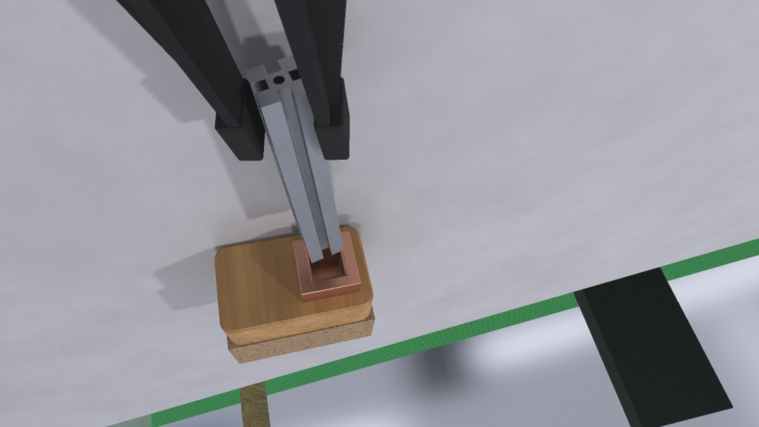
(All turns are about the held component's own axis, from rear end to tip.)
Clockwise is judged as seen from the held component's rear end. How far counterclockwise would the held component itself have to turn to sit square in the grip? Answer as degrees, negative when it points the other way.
-24.2

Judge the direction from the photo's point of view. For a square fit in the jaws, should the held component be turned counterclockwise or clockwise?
clockwise

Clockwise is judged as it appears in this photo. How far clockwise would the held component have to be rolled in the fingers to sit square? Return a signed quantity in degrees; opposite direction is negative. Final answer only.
+24.2
